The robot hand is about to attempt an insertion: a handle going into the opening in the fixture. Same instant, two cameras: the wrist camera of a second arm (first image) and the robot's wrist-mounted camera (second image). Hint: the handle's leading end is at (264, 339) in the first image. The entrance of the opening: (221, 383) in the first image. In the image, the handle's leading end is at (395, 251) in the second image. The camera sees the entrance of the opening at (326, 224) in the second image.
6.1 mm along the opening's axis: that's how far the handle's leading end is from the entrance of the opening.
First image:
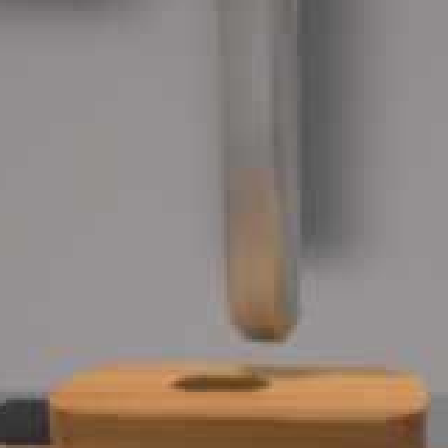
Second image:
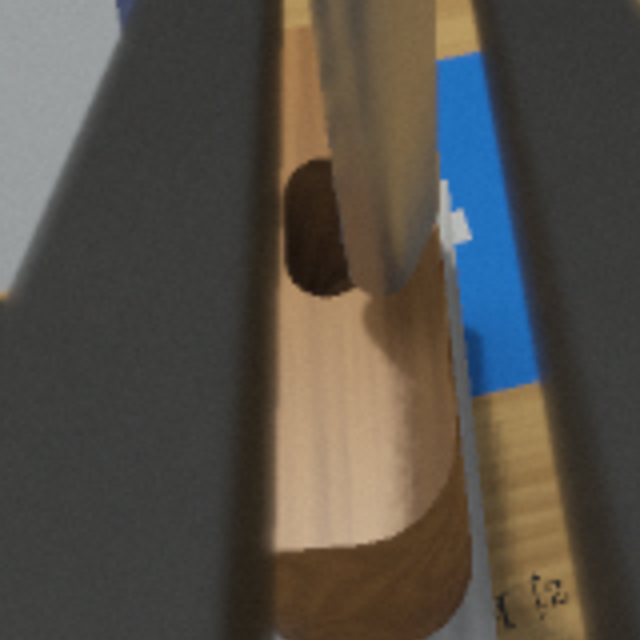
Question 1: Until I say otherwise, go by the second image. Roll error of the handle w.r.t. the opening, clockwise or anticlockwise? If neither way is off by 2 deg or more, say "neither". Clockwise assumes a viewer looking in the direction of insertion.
clockwise
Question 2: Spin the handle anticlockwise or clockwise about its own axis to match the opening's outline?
anticlockwise
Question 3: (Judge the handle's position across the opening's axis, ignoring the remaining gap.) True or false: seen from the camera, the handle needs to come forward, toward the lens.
False
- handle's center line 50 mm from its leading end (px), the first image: (257, 38)
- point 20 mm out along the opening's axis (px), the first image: (217, 267)
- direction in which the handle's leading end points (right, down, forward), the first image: [0.03, 0.97, 0.24]
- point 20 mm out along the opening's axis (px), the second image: (304, 140)
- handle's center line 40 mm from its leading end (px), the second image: (378, 49)
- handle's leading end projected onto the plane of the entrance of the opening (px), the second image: (399, 275)
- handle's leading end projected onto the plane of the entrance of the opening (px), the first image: (264, 372)
